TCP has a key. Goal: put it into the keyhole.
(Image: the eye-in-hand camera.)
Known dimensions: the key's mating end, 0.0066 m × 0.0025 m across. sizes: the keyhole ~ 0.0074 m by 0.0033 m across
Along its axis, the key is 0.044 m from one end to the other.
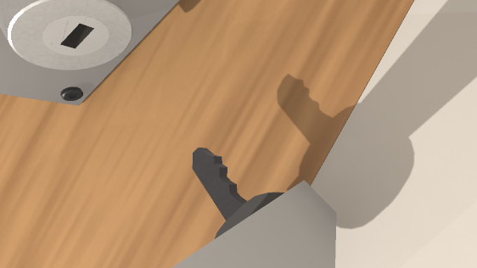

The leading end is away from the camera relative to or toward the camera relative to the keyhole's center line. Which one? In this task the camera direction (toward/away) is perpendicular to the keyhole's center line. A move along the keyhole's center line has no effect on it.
Away

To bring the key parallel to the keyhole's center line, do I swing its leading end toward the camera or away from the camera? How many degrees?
Toward, 1°

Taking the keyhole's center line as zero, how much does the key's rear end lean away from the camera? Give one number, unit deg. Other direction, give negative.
-1

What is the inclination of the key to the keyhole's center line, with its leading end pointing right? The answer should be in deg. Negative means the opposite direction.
0

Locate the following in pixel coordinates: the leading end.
x=199, y=150

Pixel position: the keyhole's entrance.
x=77, y=36

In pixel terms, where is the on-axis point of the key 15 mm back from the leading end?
x=231, y=198

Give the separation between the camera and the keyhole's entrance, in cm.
12.1 cm

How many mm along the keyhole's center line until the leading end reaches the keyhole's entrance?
40 mm

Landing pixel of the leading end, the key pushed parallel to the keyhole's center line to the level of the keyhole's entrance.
x=125, y=39

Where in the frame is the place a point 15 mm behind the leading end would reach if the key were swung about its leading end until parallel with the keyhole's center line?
x=231, y=198

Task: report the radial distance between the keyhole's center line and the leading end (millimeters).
10 mm
